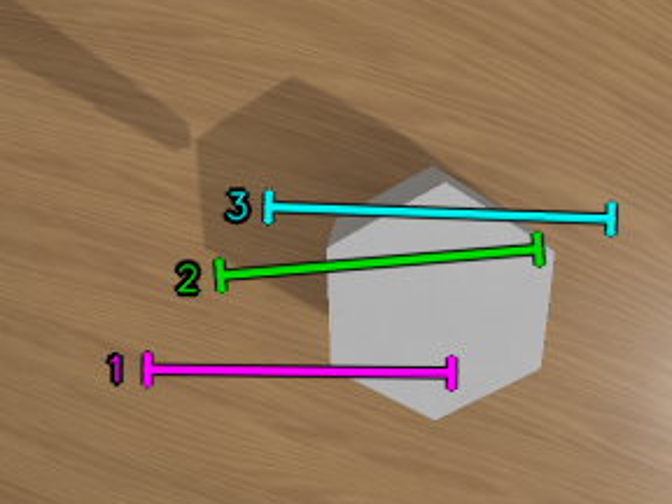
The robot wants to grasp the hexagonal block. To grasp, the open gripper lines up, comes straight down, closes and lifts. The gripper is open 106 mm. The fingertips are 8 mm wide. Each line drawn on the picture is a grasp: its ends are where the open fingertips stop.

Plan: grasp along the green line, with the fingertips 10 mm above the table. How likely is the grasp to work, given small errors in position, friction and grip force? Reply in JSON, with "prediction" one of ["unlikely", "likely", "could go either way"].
{"prediction": "likely"}
